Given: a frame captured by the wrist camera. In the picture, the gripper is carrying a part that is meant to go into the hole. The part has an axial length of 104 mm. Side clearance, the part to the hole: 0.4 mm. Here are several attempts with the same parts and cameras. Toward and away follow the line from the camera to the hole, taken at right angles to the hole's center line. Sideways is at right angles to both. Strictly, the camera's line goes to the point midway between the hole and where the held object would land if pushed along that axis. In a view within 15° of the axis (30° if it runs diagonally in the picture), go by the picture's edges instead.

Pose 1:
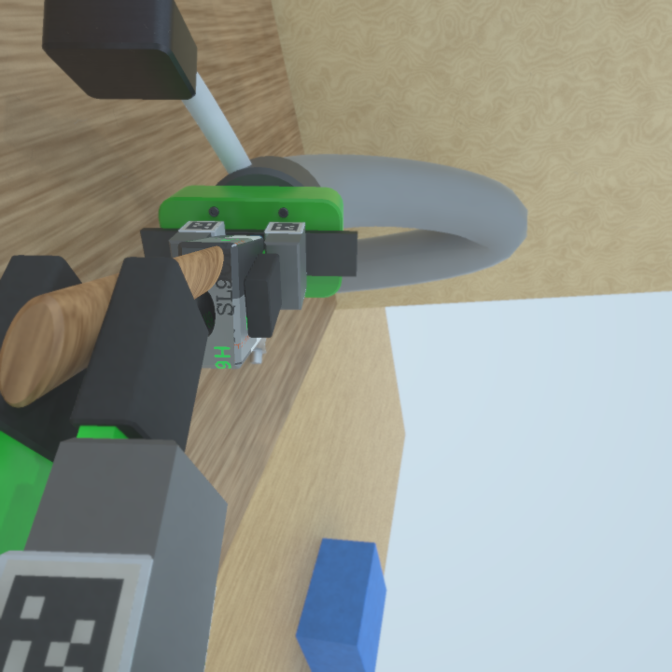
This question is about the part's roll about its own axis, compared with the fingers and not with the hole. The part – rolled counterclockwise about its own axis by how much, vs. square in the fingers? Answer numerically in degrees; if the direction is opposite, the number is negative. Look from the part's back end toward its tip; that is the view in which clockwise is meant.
-24.5

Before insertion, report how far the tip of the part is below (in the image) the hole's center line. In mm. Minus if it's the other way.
-12.2

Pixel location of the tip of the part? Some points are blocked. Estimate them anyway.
x=210, y=269

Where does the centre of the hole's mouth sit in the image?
x=203, y=313

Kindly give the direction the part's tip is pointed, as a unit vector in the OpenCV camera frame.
[-0.02, -0.24, 0.97]

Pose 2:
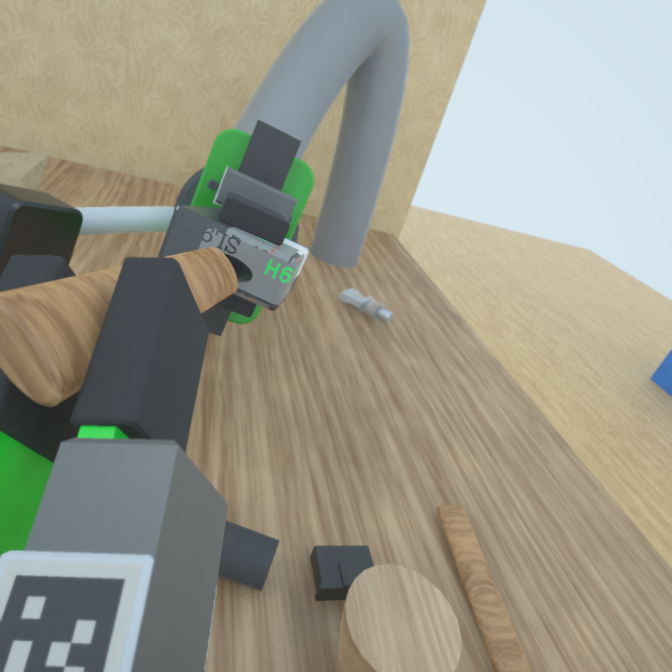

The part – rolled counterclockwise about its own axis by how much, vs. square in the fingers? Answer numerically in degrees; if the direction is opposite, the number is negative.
27.8

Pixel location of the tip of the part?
x=222, y=269

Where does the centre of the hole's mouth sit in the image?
x=228, y=267

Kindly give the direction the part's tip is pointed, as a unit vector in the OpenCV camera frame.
[0.04, -0.23, 0.97]

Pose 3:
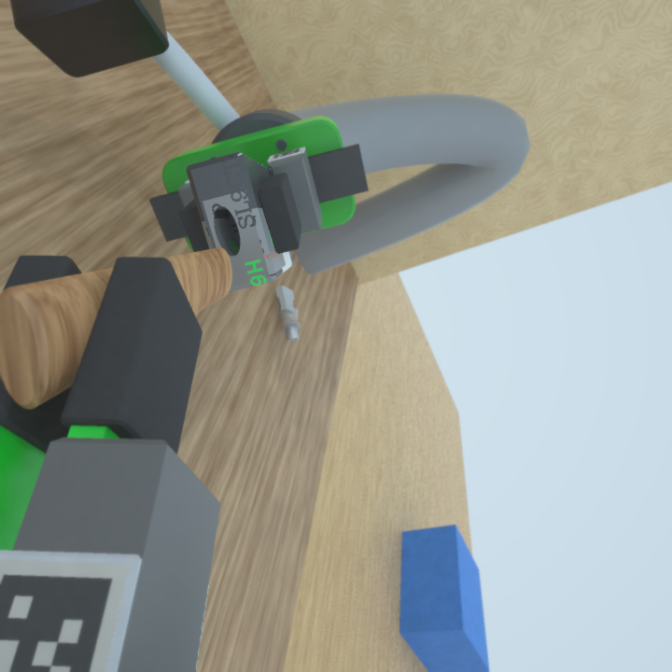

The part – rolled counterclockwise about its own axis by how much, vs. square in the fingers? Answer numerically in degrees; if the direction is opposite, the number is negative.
0.0

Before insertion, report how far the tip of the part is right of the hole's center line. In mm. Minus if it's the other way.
0.3

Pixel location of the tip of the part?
x=221, y=272

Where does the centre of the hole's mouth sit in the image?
x=227, y=231

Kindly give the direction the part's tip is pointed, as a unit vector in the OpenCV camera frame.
[0.04, -0.22, 0.97]

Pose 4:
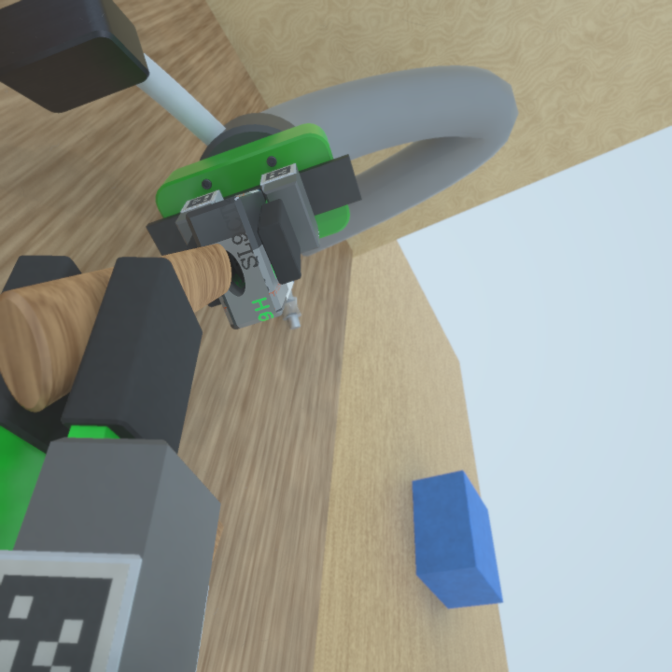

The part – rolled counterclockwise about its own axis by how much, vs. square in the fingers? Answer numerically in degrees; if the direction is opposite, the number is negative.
4.5

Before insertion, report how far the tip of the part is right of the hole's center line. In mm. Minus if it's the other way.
-0.9

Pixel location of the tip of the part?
x=220, y=268

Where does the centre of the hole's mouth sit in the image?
x=231, y=273

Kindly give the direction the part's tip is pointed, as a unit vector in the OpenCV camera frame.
[0.03, -0.24, 0.97]

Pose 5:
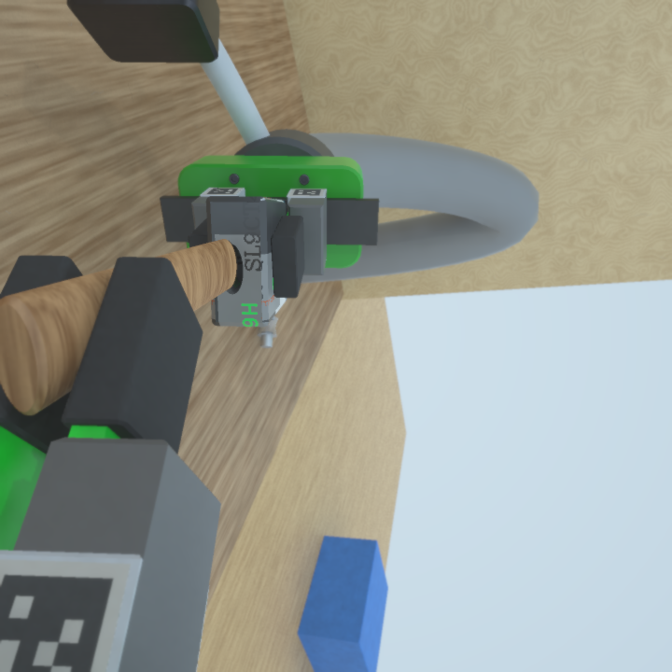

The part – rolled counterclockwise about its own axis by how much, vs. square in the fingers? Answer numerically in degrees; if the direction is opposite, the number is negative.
0.0

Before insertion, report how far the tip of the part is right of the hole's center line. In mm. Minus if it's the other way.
0.0

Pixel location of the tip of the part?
x=226, y=264

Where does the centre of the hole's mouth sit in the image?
x=231, y=269

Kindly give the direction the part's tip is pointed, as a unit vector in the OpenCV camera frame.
[0.05, -0.26, 0.96]

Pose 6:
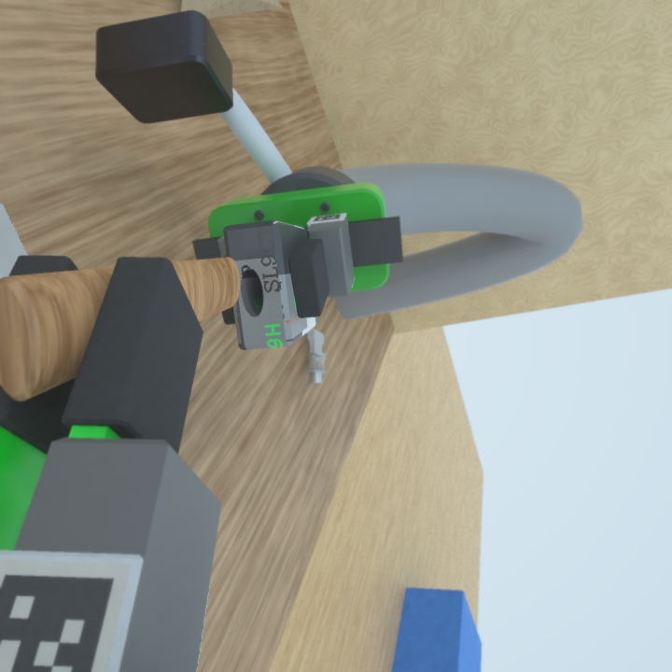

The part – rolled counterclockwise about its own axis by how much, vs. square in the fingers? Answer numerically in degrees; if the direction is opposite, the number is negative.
-0.2

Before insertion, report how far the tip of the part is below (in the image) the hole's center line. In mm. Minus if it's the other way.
-5.2

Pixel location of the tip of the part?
x=229, y=282

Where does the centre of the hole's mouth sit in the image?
x=252, y=292

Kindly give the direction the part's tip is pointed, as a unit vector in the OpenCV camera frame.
[0.07, -0.18, 0.98]

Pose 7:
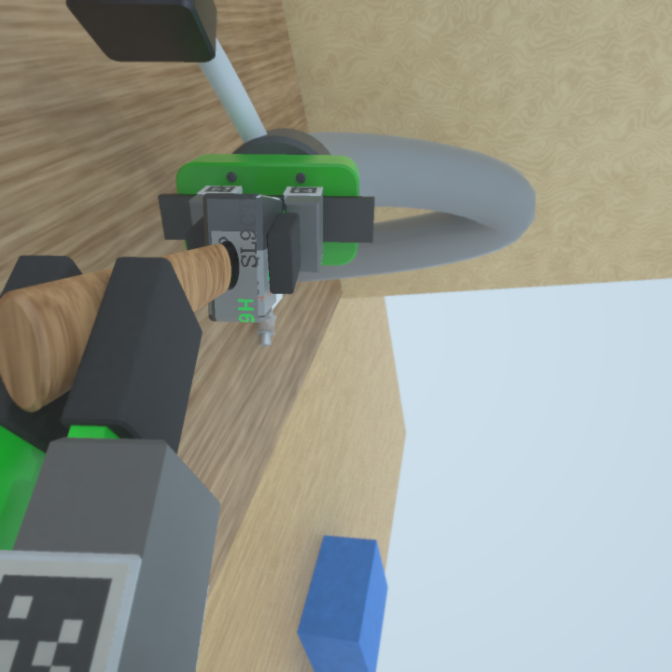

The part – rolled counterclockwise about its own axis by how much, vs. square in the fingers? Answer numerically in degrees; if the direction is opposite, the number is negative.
0.0

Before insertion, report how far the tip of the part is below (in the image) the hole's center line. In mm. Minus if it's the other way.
0.0

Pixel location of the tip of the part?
x=220, y=268

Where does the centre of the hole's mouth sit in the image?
x=228, y=265

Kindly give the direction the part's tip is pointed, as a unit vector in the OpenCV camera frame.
[0.03, -0.24, 0.97]

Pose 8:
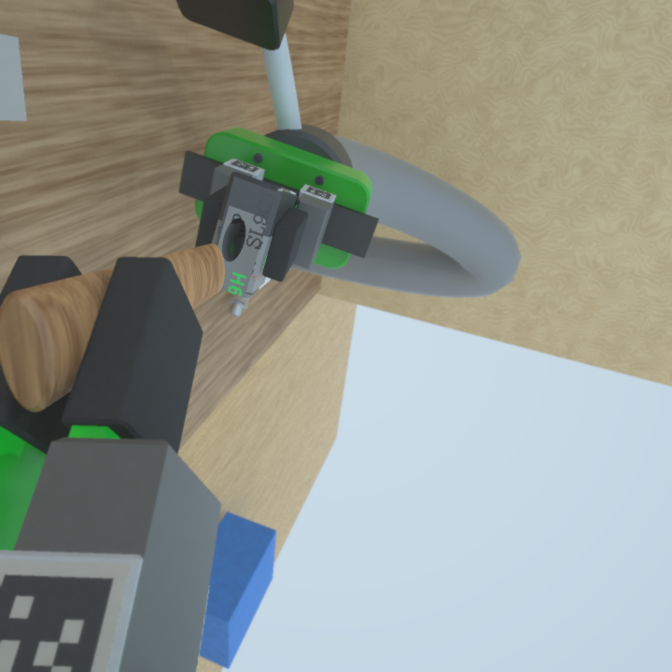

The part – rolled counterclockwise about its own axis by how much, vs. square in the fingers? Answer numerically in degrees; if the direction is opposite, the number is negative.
0.0

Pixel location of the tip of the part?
x=214, y=268

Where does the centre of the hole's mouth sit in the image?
x=233, y=240

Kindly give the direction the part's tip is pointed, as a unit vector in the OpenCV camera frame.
[0.00, -0.24, 0.97]
